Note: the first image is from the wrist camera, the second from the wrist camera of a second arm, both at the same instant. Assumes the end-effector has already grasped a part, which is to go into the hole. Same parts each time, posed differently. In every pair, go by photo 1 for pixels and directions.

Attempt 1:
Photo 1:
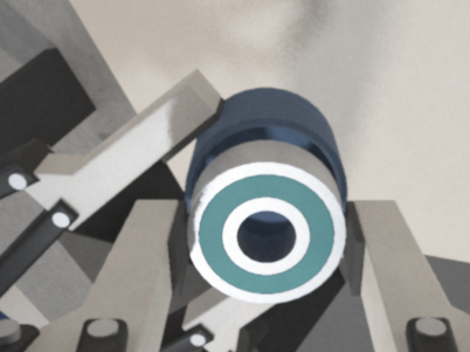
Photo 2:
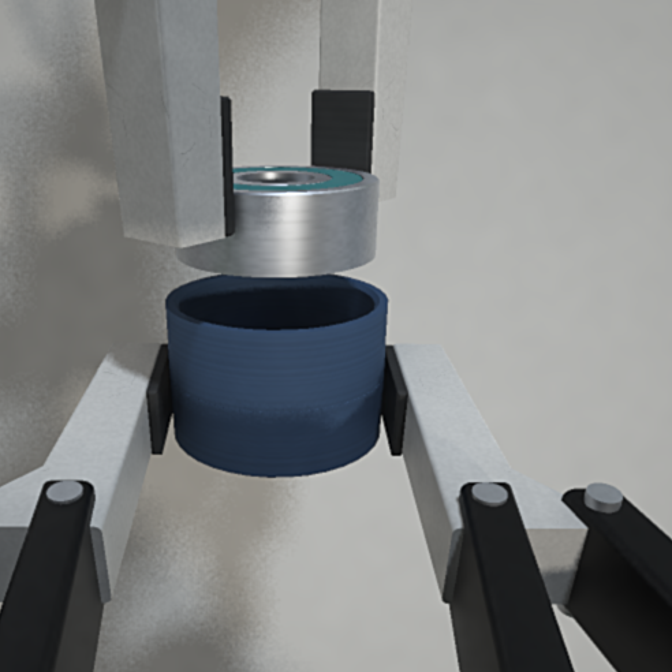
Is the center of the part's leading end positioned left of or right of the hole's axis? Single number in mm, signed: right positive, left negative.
0.0
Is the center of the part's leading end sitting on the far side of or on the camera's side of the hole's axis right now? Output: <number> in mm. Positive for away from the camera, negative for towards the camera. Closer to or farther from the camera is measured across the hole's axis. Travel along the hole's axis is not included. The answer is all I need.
-0.1
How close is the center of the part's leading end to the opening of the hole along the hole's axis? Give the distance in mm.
8.5 mm

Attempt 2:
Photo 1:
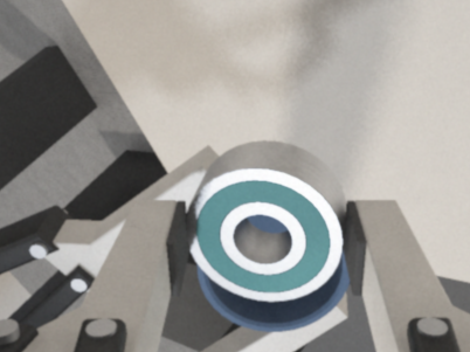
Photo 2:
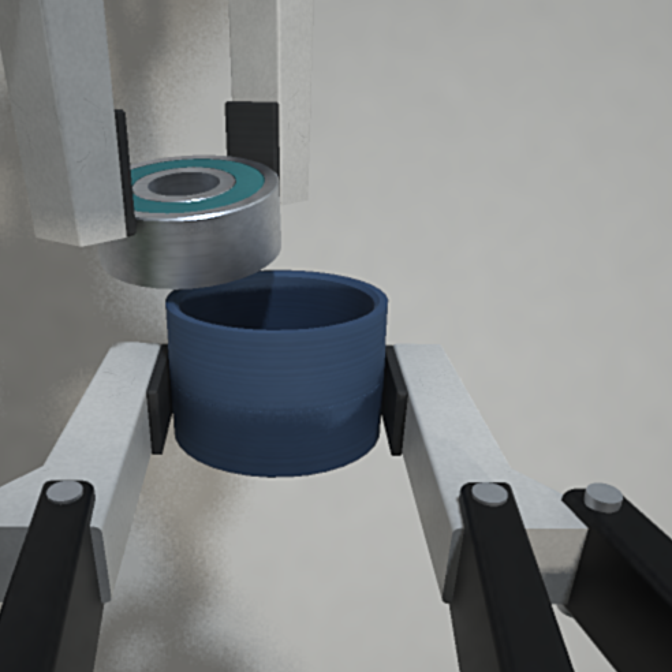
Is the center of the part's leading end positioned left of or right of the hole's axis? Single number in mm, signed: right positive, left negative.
-0.3
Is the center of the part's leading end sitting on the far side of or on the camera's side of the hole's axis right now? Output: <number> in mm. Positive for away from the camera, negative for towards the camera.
-21.5
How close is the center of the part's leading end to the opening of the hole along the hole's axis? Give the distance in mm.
6.3 mm

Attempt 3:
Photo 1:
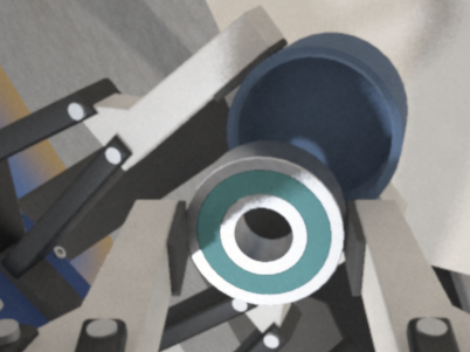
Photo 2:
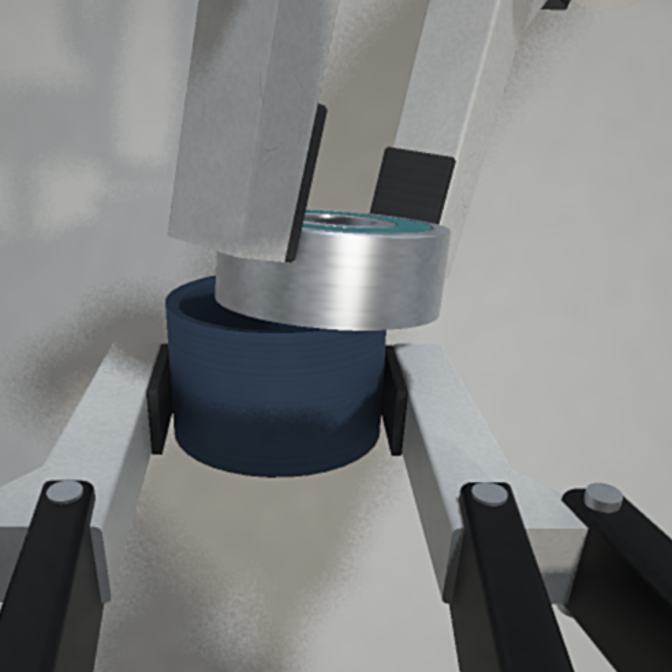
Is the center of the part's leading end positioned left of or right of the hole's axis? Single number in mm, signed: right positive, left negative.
-8.9
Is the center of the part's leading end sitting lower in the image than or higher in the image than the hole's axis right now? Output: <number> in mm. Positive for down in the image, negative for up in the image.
17.8
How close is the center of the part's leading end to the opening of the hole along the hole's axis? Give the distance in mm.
4.4 mm

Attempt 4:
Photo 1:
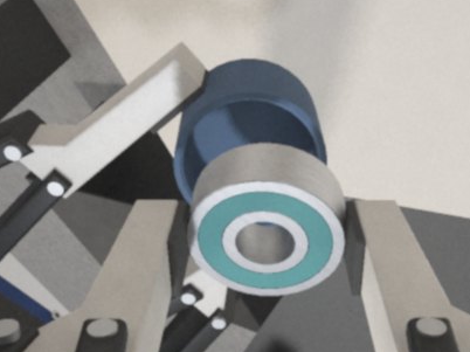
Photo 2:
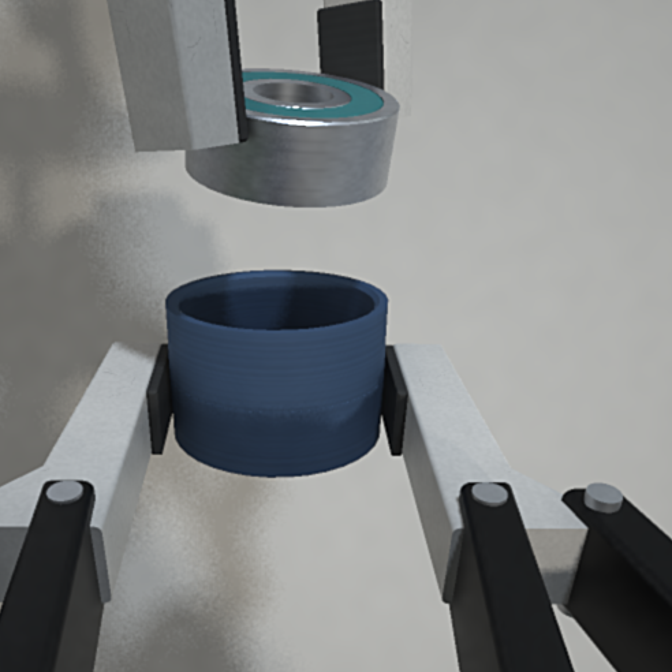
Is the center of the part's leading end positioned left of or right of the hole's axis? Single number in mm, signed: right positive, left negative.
3.9
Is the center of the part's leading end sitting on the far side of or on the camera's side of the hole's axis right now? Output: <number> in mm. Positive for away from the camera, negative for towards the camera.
-0.7
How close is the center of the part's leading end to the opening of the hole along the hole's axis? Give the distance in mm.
22.5 mm
